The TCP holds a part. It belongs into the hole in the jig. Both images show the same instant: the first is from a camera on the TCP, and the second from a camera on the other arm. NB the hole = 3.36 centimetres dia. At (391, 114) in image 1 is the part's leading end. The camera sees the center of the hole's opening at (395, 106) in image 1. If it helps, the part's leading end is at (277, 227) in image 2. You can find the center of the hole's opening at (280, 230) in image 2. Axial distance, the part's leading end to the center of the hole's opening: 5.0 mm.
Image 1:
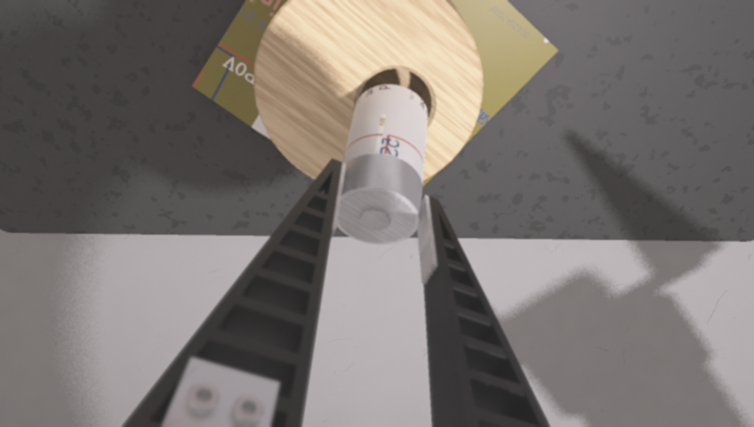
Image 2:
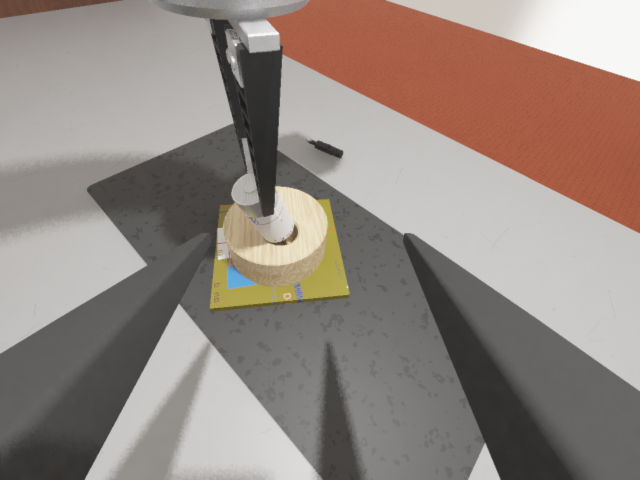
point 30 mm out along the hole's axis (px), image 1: (395, 133)
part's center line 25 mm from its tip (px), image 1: (385, 152)
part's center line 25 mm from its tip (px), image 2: (268, 213)
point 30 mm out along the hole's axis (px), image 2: (279, 209)
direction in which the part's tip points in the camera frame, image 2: [0.21, 0.47, 0.86]
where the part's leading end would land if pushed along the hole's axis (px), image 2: (278, 230)
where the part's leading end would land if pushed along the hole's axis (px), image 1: (391, 110)
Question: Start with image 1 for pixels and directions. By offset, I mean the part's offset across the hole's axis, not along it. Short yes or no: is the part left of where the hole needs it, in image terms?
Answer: Yes
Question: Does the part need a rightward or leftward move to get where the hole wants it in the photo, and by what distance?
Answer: Rightward, 1.9 mm
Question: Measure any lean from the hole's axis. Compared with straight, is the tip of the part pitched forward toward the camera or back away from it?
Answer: The tip is pitched forward toward the camera.
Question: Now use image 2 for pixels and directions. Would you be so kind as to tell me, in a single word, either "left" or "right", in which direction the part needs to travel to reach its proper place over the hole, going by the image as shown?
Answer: right
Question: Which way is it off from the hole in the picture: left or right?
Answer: Left
